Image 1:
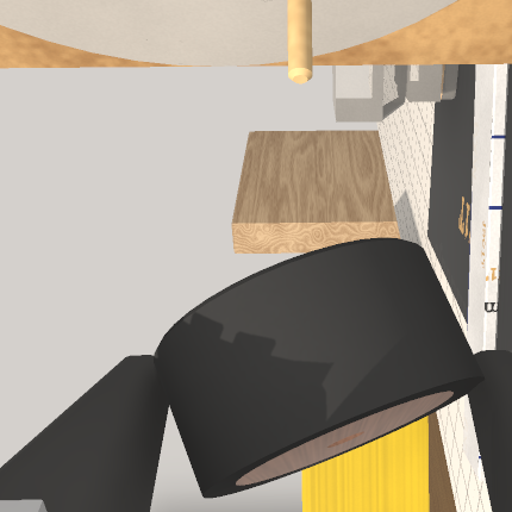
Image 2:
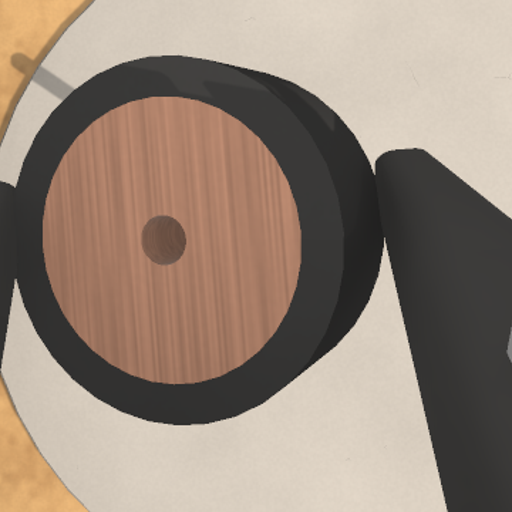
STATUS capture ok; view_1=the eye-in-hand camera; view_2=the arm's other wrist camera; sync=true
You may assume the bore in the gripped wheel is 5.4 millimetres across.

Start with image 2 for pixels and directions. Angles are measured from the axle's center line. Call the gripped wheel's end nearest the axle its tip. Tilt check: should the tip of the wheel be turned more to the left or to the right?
left
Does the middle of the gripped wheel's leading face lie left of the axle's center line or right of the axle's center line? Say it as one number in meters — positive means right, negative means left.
+0.0015
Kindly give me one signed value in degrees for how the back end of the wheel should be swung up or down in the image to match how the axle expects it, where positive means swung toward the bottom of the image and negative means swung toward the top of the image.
-2°
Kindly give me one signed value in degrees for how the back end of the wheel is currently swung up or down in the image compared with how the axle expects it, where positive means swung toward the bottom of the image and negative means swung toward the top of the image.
+2°
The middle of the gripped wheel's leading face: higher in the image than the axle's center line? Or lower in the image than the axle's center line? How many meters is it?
Lower, 0.0008 m
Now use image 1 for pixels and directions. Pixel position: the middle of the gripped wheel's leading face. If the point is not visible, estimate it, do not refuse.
(291, 309)
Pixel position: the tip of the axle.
(300, 79)
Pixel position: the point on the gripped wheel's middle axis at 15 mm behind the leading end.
(333, 409)
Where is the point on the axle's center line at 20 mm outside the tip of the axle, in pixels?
(301, 203)
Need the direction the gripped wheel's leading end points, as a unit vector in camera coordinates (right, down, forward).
[-0.38, -0.90, 0.22]
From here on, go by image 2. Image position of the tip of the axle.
(224, 209)
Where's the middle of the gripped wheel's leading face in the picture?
(230, 225)
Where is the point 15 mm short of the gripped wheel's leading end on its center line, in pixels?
(180, 236)
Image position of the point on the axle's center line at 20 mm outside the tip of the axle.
(221, 214)
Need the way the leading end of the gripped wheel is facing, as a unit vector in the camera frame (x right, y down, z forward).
[0.40, -0.01, 0.92]
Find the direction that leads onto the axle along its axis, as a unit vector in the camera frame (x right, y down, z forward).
[0.04, 0.03, 1.00]
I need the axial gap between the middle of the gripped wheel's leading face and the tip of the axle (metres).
0.0361 m
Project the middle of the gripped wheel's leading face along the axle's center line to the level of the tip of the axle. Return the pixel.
(233, 214)
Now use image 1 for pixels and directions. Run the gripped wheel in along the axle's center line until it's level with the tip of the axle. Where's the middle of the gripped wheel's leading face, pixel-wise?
(290, 76)
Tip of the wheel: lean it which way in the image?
Right
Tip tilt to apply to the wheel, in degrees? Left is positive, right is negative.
-21°
